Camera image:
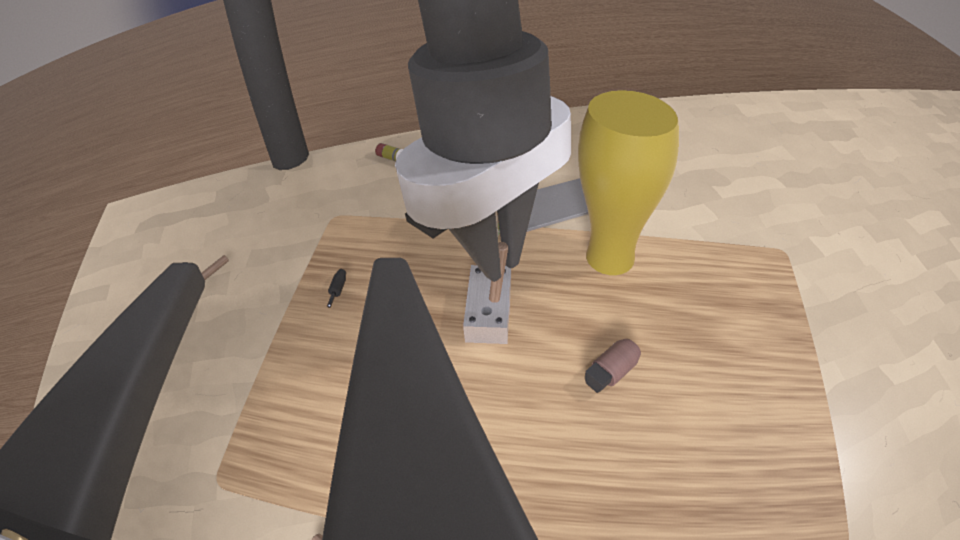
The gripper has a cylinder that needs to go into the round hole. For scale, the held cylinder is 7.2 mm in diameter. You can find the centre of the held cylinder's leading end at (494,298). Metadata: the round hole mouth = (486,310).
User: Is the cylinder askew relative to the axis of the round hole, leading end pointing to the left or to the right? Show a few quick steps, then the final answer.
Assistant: Leading end at (494,298)
30 mm back along its center line: (499,266)
If it were straight, that would be at (492,266)
The difference has a component of 6.2 px to the right
At about 1.69 px/mm, that's 6.2 / 1.69 = 3.7 mm
Its tail end leans asin(3.7 / 30) = 7° that way, so its leading end points to the left
Final answer: Left

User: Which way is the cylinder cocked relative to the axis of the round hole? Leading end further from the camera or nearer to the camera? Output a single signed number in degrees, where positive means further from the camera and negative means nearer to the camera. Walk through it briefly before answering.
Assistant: If it were straight, the cylinder would be seen about 40° from end-on
It's seen about 40° from end-on
Its tail end leans 40 - 40 = 0°
Final answer: 0

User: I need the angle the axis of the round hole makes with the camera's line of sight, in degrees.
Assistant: 38°

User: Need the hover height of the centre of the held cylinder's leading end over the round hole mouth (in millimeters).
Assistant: 15.3 mm

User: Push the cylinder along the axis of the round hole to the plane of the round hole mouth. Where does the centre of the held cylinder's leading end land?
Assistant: (494,313)
